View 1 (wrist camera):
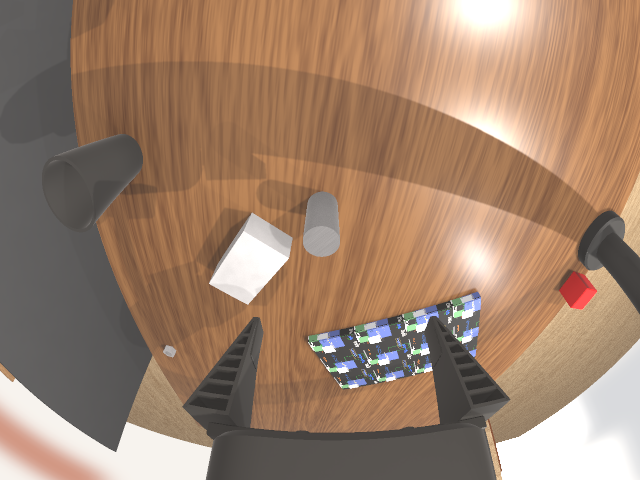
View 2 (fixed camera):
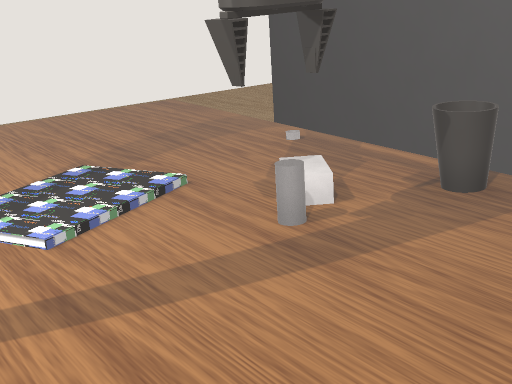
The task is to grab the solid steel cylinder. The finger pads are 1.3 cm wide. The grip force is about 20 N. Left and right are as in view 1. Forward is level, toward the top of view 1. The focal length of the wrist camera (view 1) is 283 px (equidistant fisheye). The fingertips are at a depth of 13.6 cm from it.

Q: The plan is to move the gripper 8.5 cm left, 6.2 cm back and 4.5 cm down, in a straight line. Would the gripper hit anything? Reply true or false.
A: false

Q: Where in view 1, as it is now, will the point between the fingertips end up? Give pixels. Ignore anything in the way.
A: [231, 325]

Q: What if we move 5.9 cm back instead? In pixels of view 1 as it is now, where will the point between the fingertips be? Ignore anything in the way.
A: [339, 379]

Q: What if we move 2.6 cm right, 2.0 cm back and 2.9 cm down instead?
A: [383, 309]
